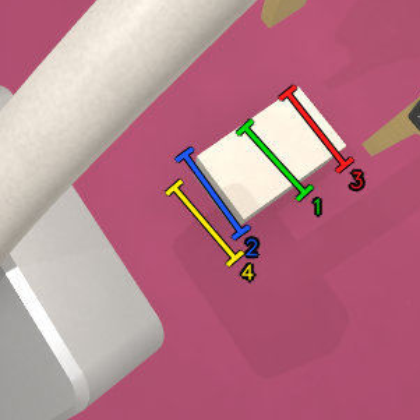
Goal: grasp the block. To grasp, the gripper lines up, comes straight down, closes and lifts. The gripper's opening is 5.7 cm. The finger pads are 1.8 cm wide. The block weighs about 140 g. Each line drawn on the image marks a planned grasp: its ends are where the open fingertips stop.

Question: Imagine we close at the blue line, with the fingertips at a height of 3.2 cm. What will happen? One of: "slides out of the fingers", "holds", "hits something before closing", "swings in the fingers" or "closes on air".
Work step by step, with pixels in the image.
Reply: Open fingertips: (184, 154) and (241, 232)
Way in: clear.
The fingers overlap it by 1.4 cm from their tips.
Width at the pads: 4.4 cm
Once gripped, the pads press on it head-on.
Weight: about 140 g
Center of mass: (264, 161), 3.6 cm horizontally from the middle of where it's gripped
The pads can hold that.
Answer: holds
